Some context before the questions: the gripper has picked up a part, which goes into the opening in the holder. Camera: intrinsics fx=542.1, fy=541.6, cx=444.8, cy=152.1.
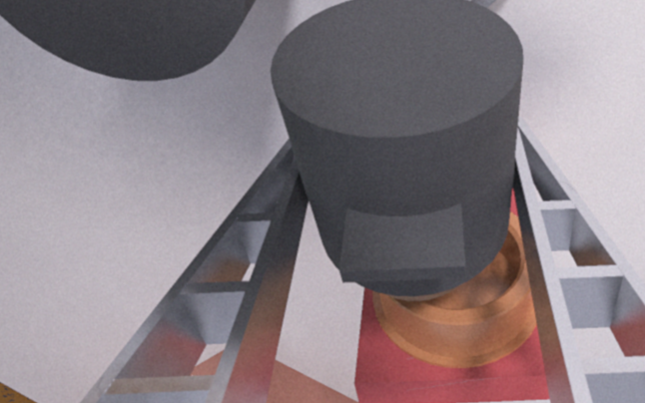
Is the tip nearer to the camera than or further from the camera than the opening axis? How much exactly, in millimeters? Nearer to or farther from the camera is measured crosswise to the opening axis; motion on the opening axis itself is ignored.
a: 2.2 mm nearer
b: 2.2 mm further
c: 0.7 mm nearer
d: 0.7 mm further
c
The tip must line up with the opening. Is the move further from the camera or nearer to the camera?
Further
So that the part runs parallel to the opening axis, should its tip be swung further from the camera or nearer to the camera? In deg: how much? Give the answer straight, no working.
5° nearer
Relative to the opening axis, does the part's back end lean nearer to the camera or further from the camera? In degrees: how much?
5° nearer
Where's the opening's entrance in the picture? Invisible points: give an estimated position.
[457, 252]
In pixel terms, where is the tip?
[418, 245]
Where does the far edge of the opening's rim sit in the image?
[453, 207]
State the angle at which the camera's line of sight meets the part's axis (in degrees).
36
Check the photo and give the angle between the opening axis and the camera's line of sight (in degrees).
41
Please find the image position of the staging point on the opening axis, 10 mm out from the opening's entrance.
[456, 223]
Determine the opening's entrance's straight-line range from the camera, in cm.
13.3 cm
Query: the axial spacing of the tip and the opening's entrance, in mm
4.0
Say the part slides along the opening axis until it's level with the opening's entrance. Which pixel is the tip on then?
[419, 257]
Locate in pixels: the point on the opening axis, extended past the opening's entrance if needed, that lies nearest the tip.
[457, 241]
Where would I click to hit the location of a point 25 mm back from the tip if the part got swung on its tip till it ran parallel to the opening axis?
[411, 164]
